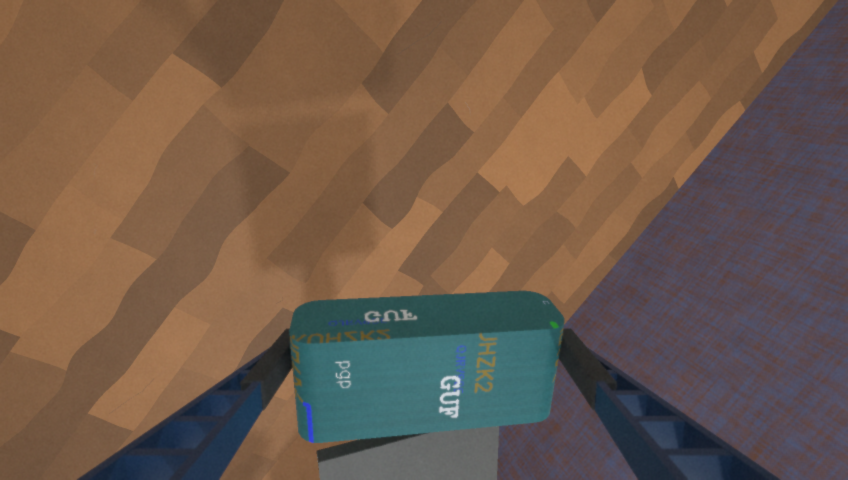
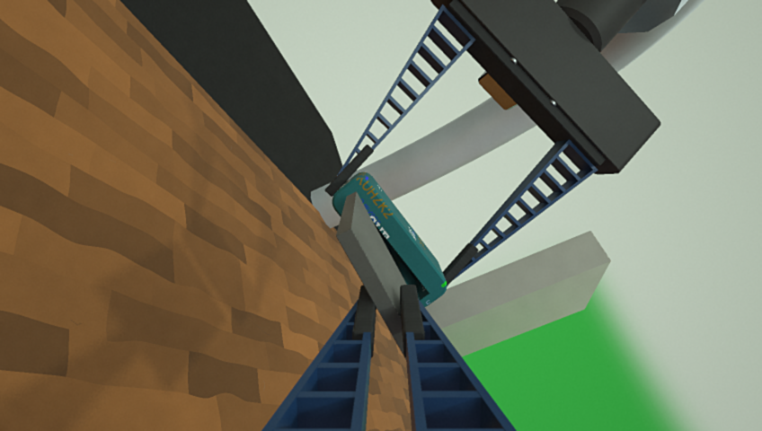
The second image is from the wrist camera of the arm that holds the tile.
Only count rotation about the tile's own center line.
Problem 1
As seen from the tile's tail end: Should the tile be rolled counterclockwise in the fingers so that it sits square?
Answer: no
